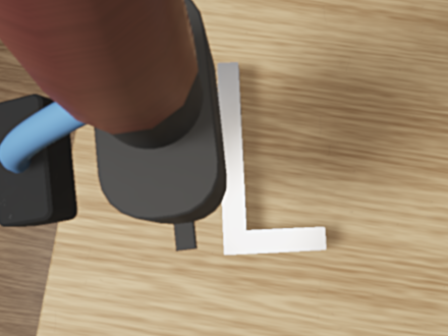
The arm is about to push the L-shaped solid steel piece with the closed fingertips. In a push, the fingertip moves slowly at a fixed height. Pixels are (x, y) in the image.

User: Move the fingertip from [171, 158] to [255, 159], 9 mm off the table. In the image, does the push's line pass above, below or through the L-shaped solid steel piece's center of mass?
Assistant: Above it

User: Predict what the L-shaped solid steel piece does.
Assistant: It slides, and turns clockwise by about 15° (seen from above).
